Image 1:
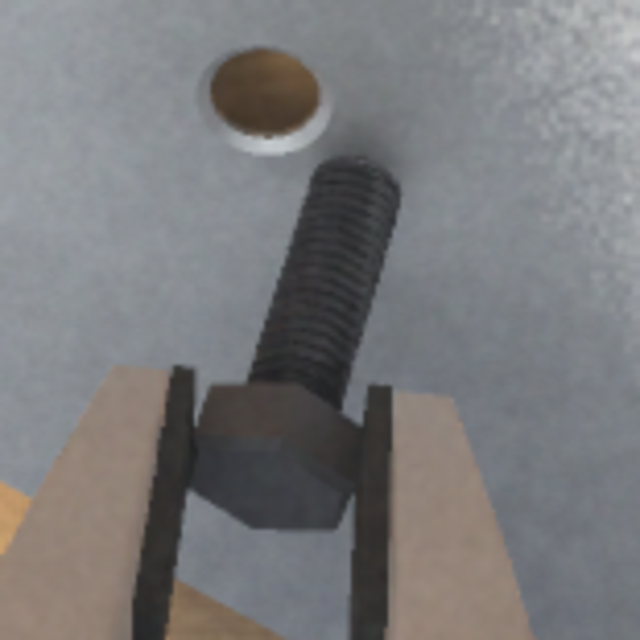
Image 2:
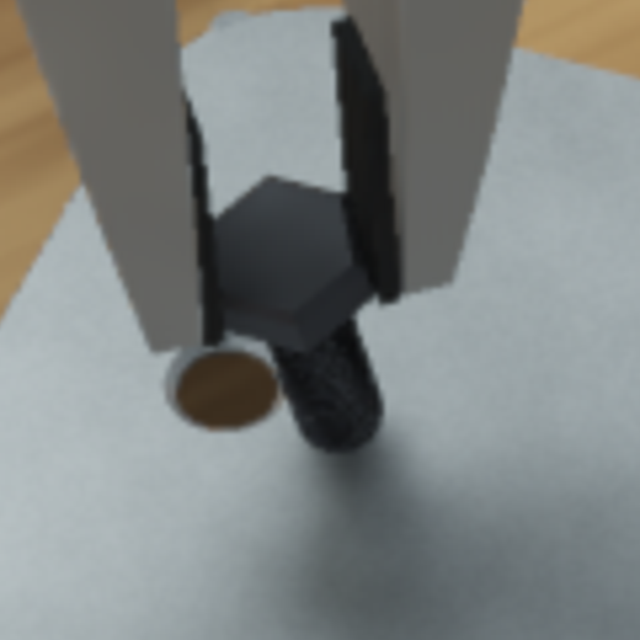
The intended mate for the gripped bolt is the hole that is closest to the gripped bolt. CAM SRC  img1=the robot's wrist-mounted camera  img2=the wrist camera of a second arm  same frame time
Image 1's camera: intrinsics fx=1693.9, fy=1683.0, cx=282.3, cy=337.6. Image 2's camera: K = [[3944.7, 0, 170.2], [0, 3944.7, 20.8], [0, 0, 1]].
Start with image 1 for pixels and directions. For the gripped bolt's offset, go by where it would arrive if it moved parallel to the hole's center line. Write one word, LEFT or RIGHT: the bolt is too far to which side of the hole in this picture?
RIGHT
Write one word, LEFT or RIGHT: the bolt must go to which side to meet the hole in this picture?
LEFT
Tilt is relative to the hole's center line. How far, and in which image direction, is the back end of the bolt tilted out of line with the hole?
10° to the left
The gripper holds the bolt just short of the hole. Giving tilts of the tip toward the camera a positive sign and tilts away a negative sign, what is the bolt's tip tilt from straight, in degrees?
+10°
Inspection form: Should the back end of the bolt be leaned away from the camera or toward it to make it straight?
The back end should be leaned 10° toward the camera.
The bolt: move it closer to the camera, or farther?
Closer
